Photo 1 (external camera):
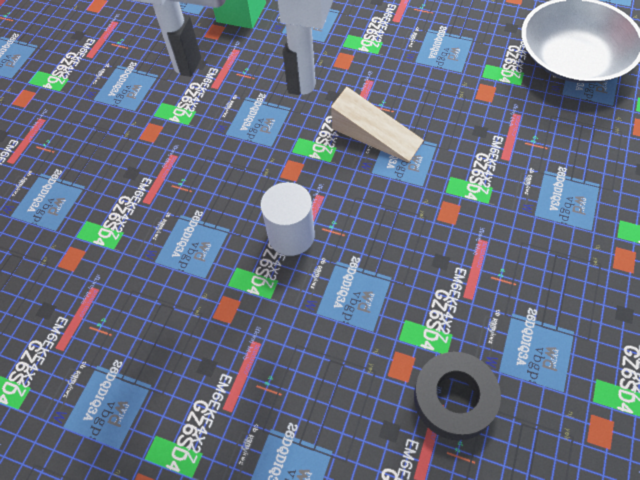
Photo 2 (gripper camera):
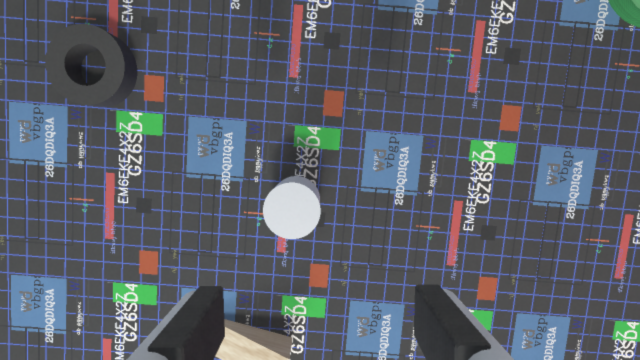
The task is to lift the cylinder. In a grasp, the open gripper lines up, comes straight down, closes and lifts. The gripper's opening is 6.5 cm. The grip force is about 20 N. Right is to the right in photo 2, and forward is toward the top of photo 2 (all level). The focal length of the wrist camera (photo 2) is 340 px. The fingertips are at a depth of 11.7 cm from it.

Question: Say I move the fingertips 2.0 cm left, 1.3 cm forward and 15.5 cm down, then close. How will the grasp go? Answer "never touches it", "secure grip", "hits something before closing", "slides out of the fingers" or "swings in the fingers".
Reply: secure grip
